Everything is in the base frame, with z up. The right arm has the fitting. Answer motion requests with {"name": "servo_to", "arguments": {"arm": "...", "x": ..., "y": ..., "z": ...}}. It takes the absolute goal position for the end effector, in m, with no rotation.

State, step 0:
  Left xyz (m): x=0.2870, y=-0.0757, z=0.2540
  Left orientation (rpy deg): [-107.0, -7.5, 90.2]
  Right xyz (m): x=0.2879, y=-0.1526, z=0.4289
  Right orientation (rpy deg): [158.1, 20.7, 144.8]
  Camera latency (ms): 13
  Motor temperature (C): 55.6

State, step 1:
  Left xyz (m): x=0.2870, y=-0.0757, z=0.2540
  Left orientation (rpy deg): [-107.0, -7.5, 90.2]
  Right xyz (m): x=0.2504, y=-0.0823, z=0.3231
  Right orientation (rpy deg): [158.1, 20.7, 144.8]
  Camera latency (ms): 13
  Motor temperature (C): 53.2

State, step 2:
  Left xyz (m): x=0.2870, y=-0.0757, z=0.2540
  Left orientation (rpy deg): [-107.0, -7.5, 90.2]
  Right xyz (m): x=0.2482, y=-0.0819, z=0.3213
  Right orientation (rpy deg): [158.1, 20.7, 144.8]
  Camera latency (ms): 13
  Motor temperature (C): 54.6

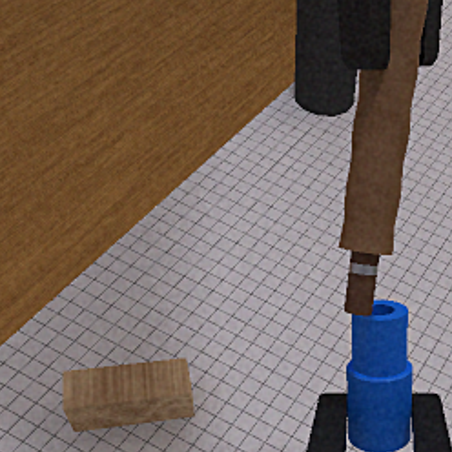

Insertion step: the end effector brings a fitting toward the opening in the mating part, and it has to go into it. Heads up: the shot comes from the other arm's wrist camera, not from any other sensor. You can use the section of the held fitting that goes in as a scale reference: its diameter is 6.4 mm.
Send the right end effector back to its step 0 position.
{"name": "servo_to", "arguments": {"arm": "right", "x": 0.2879, "y": -0.1526, "z": 0.4289}}
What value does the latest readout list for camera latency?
13 ms
